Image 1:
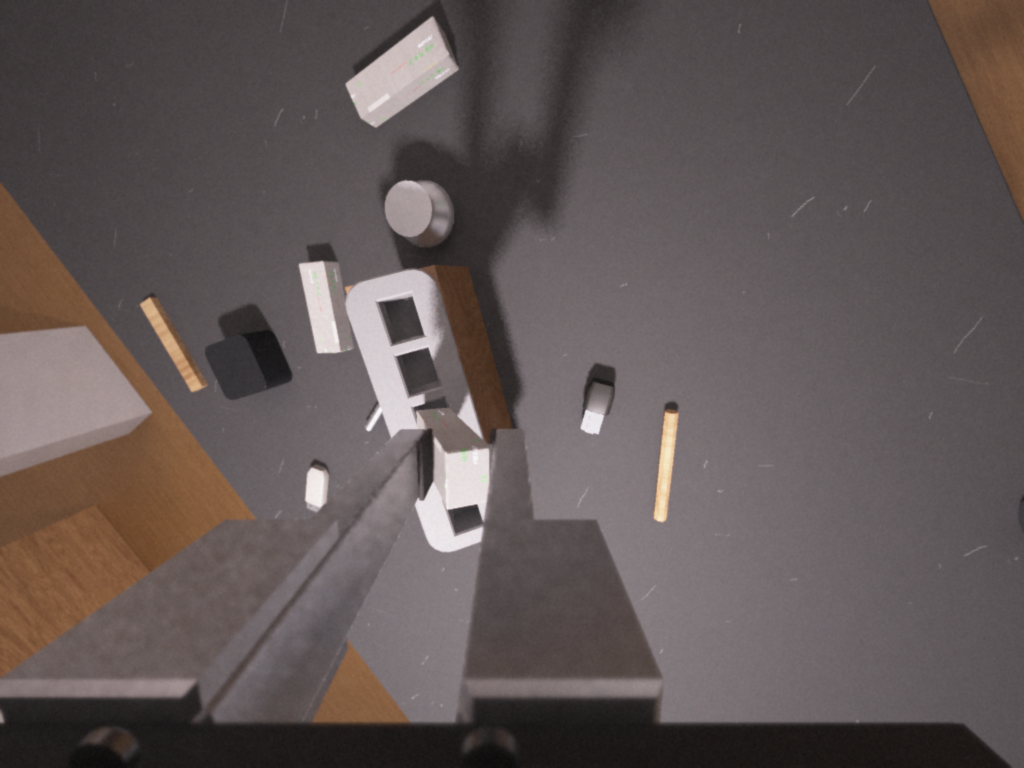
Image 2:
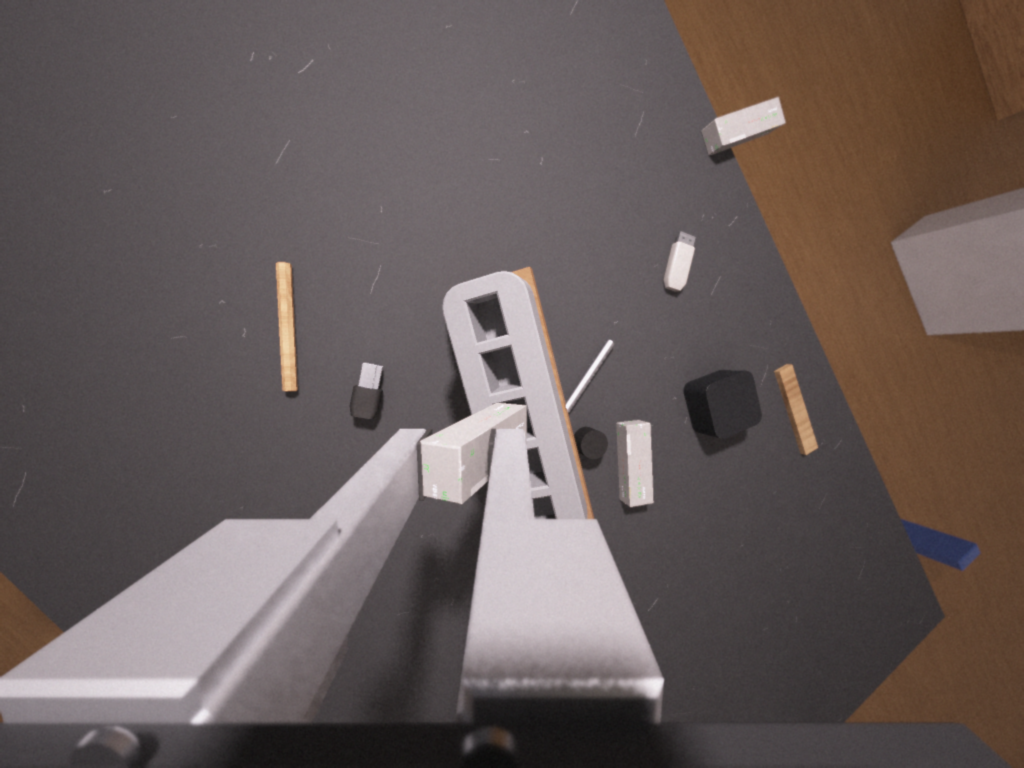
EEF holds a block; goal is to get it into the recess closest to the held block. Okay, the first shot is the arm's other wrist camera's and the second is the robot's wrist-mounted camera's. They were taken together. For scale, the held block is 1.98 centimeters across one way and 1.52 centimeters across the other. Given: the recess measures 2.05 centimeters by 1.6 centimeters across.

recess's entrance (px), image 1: [434, 421]
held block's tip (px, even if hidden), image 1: [433, 428]
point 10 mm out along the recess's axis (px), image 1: [434, 427]
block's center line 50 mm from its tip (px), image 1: [459, 465]
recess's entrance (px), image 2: [513, 421]
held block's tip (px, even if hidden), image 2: [511, 424]
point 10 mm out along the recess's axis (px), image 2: [510, 427]
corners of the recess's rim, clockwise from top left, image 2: [493, 405], [523, 398], [534, 437], [504, 443]
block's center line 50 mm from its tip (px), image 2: [459, 460]
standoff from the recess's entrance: 8.7 mm
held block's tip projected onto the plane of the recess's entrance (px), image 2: [515, 419]
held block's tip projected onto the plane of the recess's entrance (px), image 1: [433, 423]
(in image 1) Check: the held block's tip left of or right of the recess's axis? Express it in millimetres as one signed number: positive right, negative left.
-0.5
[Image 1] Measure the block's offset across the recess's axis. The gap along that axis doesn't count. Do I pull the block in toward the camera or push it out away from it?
Pull it in toward the camera, 1.2 mm.
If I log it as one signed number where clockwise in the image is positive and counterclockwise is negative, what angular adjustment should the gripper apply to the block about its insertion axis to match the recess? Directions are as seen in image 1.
-15°
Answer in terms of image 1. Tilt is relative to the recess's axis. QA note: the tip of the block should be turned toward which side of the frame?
Right
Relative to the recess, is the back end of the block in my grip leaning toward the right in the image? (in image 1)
Yes
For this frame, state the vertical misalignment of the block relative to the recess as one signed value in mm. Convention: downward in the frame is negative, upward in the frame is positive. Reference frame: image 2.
+1.1 mm
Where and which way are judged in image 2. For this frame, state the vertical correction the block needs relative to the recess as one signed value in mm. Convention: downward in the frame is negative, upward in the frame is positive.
-1.1 mm
